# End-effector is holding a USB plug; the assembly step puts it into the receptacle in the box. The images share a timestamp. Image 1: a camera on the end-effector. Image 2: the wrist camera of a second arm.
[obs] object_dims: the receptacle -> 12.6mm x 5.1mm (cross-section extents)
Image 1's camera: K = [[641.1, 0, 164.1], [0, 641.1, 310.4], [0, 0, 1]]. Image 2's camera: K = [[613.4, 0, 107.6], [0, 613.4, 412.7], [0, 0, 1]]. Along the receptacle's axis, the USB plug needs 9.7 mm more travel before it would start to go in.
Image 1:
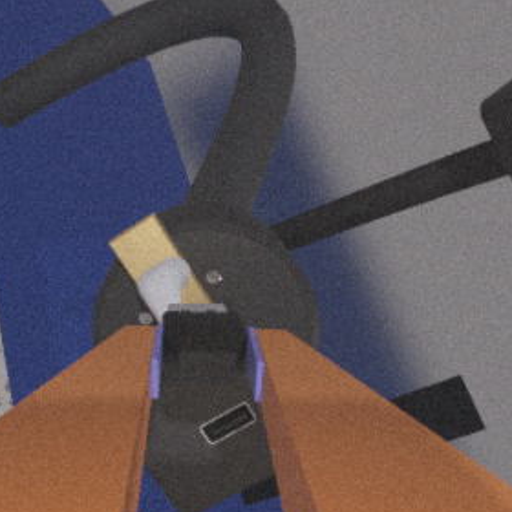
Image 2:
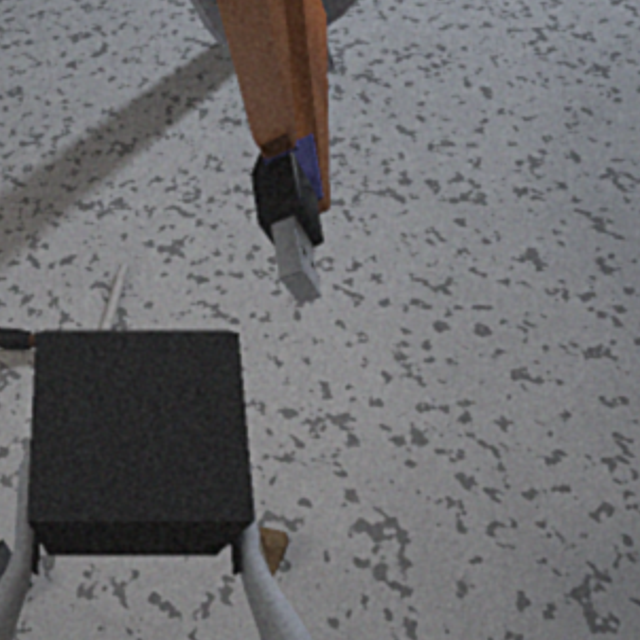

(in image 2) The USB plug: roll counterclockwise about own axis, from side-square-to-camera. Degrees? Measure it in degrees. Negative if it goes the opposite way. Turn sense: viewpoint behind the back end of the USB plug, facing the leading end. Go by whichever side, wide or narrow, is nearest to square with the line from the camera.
-12.9

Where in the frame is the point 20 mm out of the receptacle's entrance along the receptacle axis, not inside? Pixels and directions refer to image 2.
(136, 273)

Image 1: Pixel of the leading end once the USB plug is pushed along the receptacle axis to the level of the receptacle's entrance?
(195, 300)

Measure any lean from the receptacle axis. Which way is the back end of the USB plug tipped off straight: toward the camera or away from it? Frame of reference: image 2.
The back end is tipped toward the camera.

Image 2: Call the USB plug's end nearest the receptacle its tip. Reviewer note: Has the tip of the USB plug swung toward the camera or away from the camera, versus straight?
The tip has swung 2.7° away from the camera.

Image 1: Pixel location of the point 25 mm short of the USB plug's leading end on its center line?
(205, 357)

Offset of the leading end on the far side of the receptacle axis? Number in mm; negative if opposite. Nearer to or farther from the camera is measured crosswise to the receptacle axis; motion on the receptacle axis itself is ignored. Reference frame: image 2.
-3.6

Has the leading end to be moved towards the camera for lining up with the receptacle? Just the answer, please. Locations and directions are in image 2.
no

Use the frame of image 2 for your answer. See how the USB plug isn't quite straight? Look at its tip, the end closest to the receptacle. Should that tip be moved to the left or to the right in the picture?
Left

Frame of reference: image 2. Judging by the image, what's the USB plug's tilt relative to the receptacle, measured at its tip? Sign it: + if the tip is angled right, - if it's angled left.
2.0°

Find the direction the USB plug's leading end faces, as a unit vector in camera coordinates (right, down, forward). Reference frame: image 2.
[0.04, 0.94, -0.33]

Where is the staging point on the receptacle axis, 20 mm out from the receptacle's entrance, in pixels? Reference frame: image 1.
(233, 466)

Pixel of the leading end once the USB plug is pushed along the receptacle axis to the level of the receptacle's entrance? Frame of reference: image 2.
(307, 334)

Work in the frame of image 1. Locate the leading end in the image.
(196, 313)

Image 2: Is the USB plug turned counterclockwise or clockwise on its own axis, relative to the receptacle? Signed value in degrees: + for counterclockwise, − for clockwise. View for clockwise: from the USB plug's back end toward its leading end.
-33.9

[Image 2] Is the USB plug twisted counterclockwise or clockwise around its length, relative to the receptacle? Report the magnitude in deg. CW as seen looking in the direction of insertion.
clockwise, 33.9°

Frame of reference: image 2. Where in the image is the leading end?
(301, 288)

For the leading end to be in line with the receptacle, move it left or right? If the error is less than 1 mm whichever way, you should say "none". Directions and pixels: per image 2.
left

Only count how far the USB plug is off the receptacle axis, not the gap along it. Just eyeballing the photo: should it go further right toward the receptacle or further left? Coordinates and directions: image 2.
It should go further left.

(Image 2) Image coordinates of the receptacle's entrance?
(138, 358)

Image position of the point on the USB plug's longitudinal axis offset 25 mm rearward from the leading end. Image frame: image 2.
(283, 180)

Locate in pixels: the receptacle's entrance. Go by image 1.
(228, 423)

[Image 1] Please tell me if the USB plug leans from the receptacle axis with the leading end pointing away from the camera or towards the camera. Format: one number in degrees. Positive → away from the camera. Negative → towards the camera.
-1.2
